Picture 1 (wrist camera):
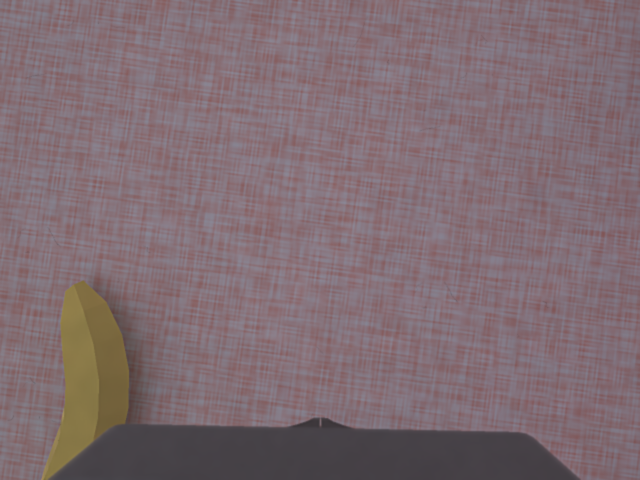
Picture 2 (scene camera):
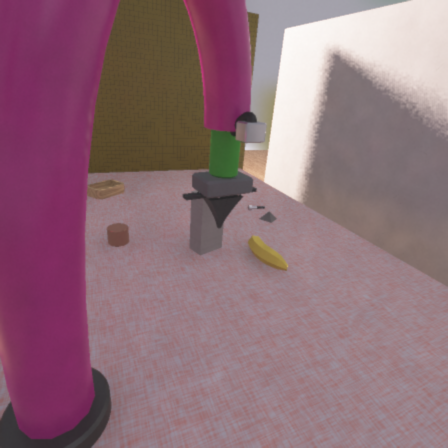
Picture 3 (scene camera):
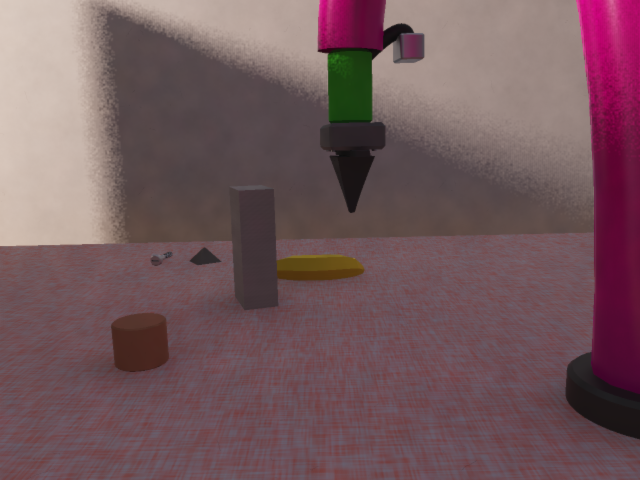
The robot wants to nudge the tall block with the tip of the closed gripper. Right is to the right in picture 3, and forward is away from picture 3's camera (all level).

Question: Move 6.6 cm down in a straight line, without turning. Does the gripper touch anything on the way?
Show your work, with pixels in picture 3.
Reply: Path of the gripper's tip: (351, 212) to (352, 277)
Height above the table: 9.5 cm to 2.8 cm
Nothing is in the way.
Answer: No.
